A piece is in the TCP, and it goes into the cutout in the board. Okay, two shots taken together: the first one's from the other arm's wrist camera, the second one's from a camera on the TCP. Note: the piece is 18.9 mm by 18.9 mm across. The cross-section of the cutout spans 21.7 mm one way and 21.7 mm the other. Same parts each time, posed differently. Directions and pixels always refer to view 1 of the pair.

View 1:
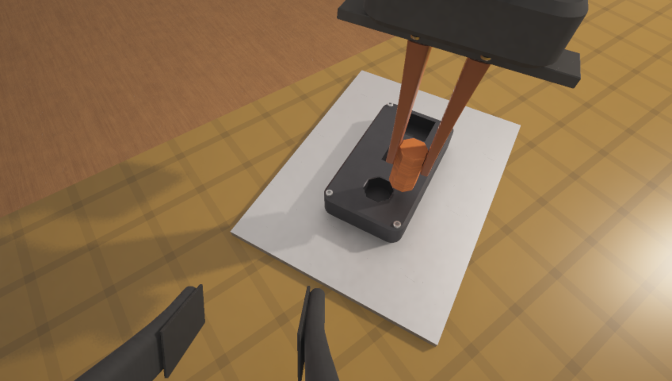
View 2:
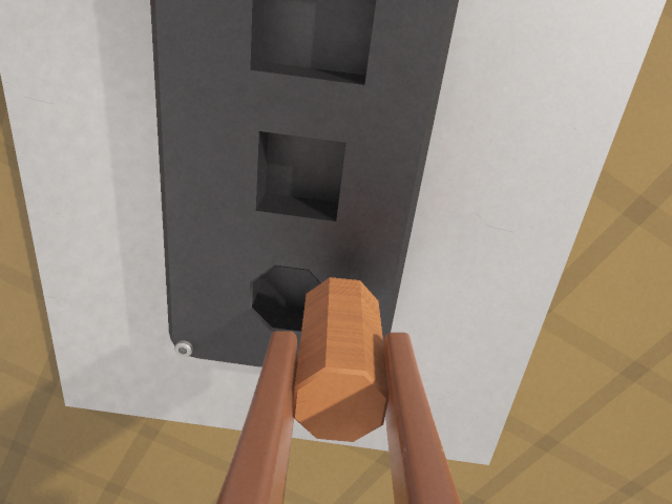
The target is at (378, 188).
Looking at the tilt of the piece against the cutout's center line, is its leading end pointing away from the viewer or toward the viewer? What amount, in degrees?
2° toward
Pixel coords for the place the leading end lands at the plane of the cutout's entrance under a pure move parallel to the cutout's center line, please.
(400, 189)
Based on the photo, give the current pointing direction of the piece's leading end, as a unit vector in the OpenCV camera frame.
[-0.07, 0.58, 0.81]

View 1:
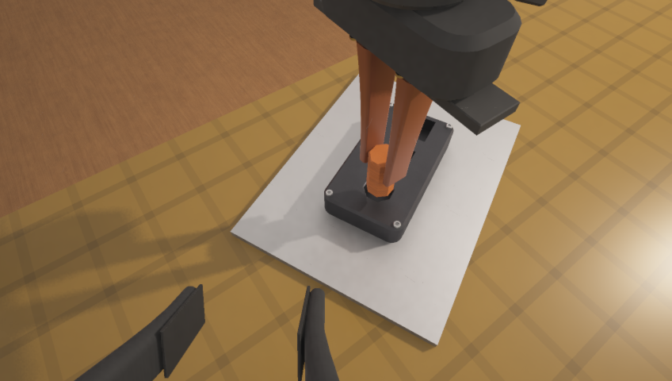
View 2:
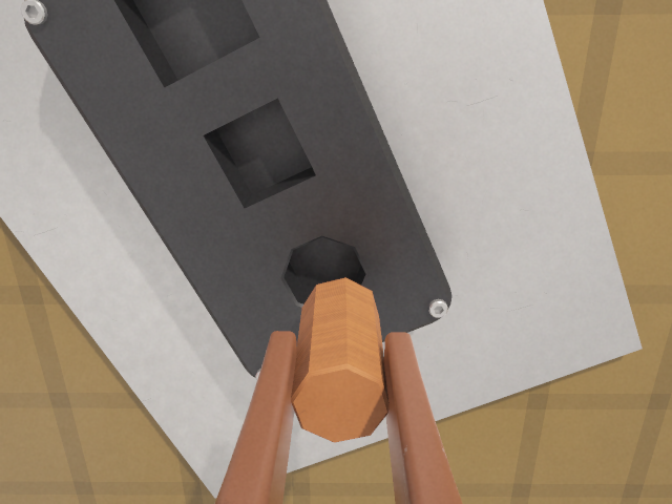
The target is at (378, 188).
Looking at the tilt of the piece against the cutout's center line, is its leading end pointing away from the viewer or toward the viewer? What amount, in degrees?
1° away
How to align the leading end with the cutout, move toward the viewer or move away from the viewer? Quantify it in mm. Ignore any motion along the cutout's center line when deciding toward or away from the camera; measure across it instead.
6.2 mm away
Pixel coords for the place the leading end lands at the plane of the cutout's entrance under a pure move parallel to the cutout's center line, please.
(378, 195)
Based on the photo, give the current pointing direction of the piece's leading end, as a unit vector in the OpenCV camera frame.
[0.03, 0.55, 0.83]

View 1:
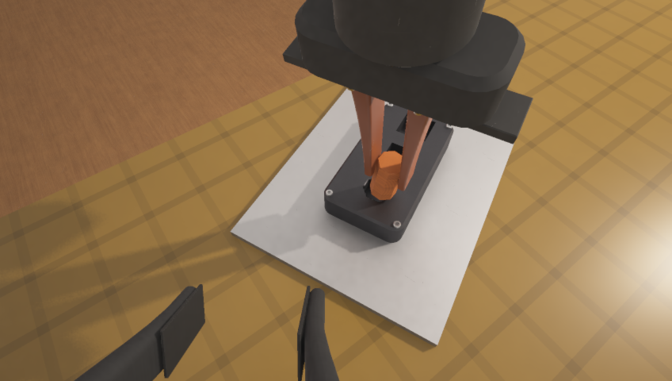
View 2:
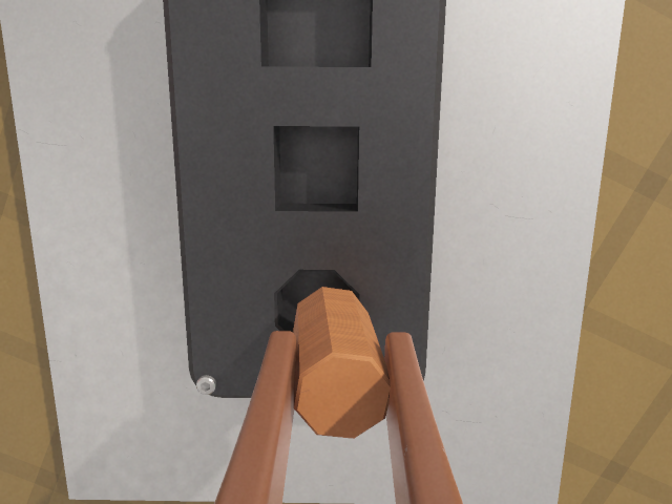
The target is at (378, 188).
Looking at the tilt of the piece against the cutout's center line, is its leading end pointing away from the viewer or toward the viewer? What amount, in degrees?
4° away
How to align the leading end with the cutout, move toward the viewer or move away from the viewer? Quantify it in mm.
2.6 mm away
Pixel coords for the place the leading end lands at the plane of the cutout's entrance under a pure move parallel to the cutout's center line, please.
(382, 192)
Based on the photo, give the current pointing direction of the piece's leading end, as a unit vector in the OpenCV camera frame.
[-0.06, 0.49, 0.87]
